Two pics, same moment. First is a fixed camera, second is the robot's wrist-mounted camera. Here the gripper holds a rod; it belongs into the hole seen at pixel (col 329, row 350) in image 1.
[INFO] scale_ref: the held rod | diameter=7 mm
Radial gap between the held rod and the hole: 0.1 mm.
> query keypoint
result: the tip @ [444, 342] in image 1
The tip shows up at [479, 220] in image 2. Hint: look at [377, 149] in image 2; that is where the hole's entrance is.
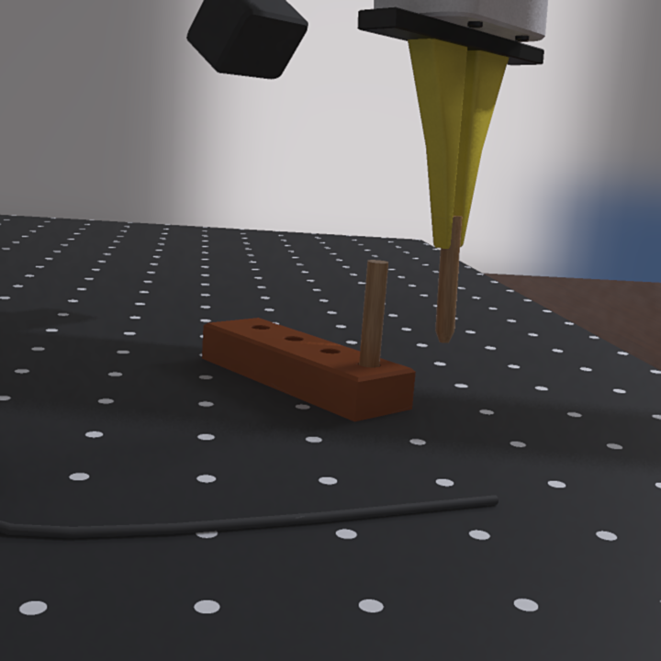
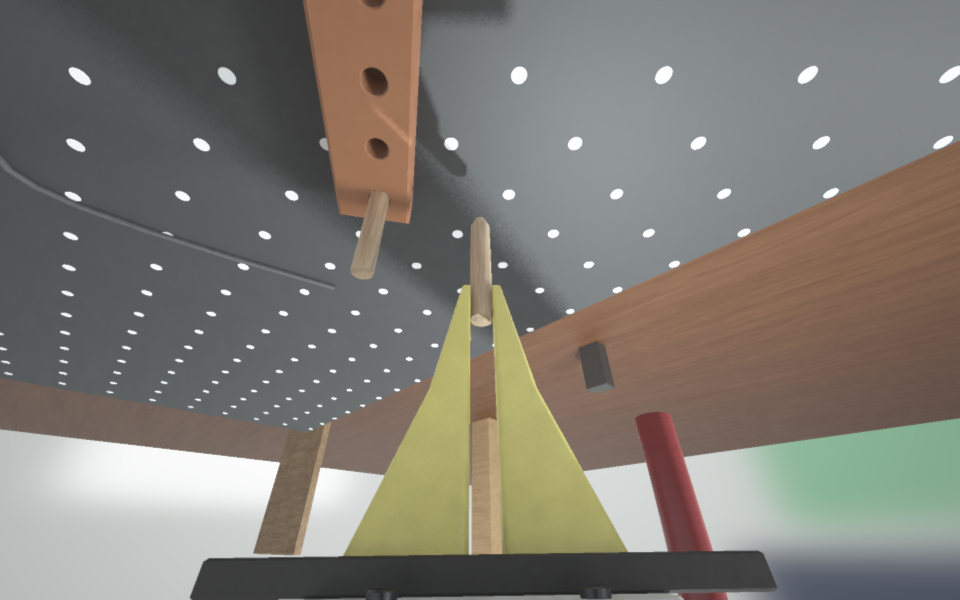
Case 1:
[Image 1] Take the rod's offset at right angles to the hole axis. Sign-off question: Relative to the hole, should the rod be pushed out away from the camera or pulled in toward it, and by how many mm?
In toward the camera, 14 mm
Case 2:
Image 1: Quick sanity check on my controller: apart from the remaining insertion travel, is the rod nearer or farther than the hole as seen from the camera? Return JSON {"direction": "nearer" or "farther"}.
{"direction": "farther"}
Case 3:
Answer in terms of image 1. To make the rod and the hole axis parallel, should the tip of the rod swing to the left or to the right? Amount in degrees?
2.0 degrees left
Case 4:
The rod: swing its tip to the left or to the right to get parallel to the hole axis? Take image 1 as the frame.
left
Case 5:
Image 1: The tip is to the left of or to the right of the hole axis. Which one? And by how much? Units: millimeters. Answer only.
41 mm right
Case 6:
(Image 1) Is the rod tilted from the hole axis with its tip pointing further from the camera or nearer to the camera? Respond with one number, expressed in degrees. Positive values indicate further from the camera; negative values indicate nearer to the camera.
-1.5
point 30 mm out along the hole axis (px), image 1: [335, 267]
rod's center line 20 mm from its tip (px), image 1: [447, 288]
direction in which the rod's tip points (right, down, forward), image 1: [-0.04, 0.98, 0.19]
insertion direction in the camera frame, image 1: [-0.08, 0.97, 0.21]
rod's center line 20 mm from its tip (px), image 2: [480, 258]
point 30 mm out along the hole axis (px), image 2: [359, 211]
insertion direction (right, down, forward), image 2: [-0.01, -0.82, 0.57]
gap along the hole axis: 4 mm
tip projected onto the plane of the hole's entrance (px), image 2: [479, 213]
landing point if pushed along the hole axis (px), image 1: [443, 352]
